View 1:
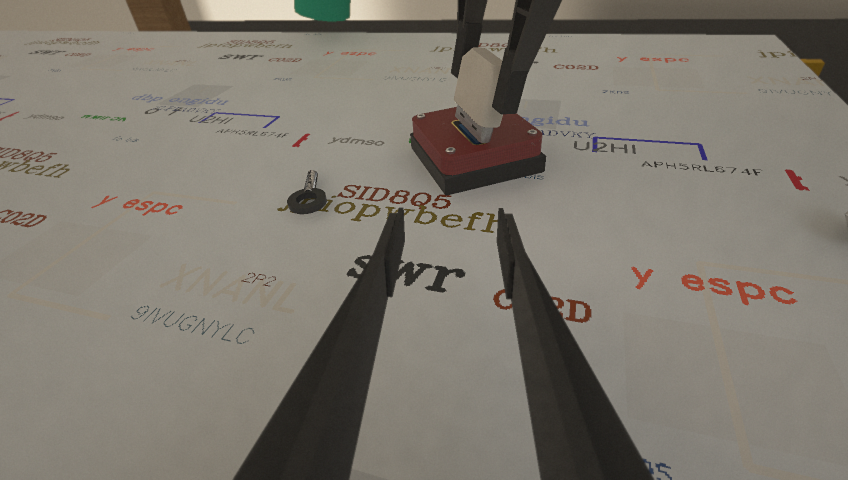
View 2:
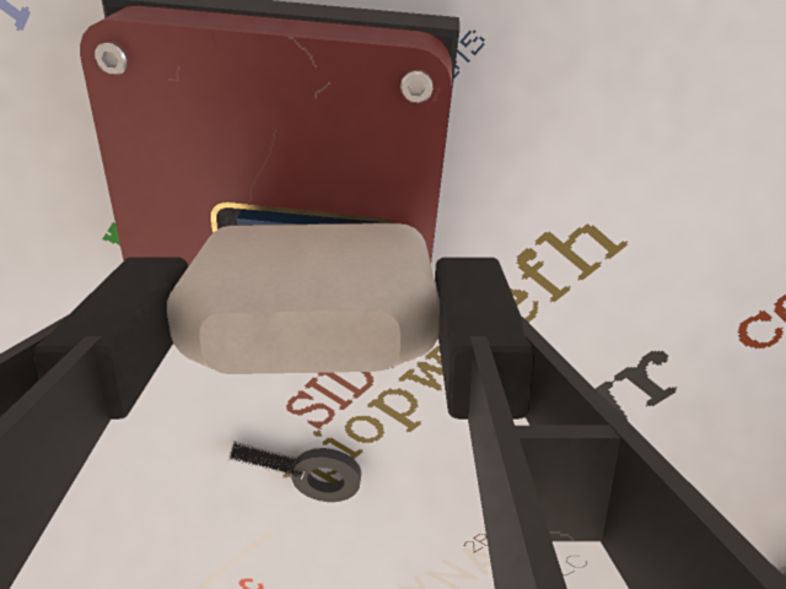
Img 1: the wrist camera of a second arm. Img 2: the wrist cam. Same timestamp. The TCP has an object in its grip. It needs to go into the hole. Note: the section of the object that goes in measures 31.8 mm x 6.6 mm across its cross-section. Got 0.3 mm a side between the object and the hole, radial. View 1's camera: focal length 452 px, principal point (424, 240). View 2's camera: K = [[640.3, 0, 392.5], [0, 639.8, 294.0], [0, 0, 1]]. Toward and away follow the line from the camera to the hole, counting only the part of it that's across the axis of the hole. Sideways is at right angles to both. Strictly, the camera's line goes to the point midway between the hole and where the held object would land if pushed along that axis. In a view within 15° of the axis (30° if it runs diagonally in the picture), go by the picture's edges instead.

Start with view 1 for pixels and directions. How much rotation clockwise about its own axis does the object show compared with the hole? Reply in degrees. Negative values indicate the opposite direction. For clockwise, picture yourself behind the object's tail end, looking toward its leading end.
-4.2

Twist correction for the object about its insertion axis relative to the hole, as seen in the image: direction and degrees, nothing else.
clockwise 4.2°

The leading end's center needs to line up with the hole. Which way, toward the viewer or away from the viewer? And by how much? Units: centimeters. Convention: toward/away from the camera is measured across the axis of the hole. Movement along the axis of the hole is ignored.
0.30 cm away

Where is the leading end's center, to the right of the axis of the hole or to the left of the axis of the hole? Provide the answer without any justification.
Right

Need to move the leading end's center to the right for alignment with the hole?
No

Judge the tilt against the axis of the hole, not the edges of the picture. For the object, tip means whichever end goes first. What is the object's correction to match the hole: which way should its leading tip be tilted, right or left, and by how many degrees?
Right, 13.1 degrees

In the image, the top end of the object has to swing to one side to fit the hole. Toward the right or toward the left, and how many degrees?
Toward the left, 13.1°

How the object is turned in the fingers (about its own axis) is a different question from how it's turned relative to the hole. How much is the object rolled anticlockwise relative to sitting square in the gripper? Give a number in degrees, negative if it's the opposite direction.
0.0
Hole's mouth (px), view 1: (468, 131)
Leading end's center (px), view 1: (471, 128)
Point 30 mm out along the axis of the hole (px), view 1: (468, 75)
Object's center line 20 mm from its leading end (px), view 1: (480, 91)
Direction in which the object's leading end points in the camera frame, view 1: [-0.16, 0.76, 0.63]
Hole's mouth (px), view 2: (305, 232)
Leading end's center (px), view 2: (321, 241)
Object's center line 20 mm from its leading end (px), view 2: (312, 286)
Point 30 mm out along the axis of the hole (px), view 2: (266, 337)
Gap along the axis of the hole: 0.31 cm
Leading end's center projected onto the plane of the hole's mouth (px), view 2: (324, 232)
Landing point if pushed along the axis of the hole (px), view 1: (471, 133)

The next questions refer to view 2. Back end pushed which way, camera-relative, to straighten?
Away from the camera.

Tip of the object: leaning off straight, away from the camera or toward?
Away
